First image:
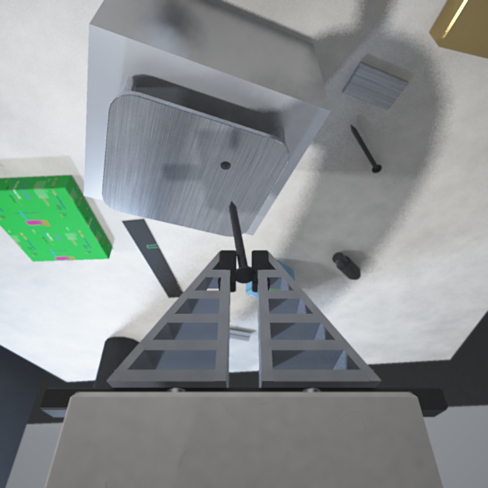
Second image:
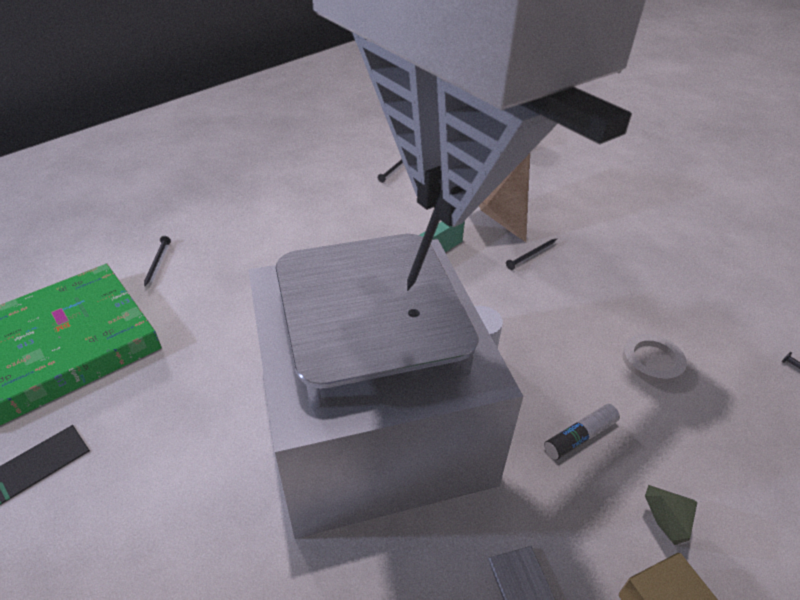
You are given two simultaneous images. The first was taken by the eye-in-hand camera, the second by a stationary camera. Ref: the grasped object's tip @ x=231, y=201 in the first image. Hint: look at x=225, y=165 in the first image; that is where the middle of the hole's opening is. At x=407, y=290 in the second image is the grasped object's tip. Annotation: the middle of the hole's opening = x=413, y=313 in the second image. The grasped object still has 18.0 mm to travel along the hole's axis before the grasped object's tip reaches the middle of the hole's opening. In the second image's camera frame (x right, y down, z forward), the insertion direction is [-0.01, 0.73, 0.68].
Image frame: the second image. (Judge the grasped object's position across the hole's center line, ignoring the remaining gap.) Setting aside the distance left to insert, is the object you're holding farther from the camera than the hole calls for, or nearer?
Nearer
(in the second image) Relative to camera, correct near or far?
Far
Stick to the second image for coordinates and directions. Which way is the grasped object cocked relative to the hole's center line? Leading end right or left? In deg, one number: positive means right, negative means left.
-15
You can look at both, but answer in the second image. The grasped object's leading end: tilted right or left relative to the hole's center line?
left
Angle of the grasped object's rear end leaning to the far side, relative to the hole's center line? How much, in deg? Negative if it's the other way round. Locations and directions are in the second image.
+3
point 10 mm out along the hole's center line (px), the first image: x=224, y=179
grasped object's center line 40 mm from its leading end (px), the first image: x=241, y=257
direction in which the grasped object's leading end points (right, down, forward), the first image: [-0.12, -0.62, 0.77]
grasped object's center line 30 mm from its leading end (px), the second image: x=431, y=228
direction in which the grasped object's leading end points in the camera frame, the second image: [-0.27, 0.73, 0.63]
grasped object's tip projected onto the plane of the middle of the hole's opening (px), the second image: x=406, y=323
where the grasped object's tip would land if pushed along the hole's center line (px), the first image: x=232, y=175
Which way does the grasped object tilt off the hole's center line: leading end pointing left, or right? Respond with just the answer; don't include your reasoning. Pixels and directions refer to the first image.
left
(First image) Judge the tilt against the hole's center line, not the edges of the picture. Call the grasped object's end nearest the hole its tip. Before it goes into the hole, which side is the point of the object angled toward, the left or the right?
It's angled toward the left.
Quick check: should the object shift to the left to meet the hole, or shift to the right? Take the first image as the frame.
It should shift to the left.
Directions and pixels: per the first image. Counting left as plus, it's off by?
-3.4 mm
